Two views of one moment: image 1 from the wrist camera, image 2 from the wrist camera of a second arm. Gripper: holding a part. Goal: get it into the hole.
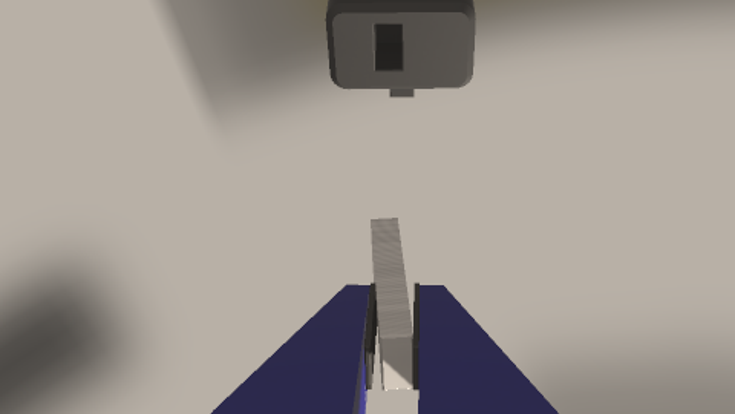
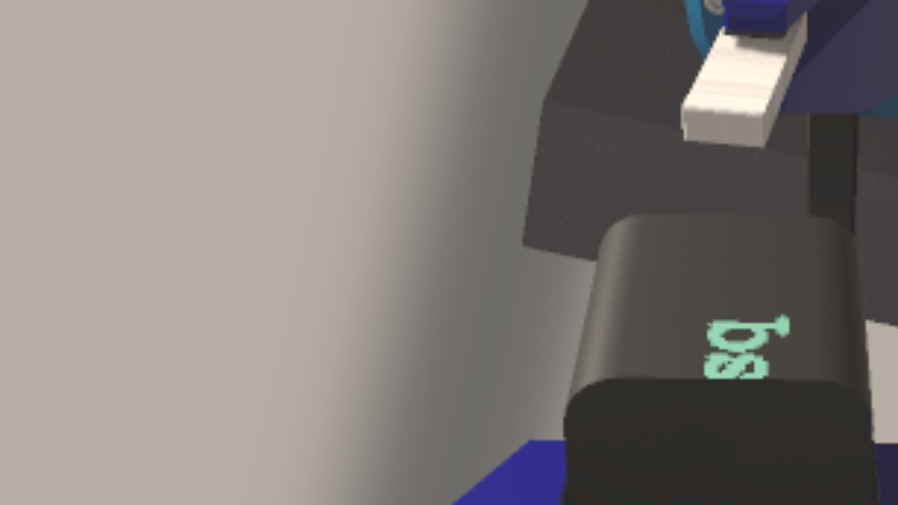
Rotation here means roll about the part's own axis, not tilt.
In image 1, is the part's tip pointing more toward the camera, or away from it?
away
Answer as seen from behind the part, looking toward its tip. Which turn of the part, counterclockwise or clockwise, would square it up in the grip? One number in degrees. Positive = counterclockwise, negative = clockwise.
-0.6
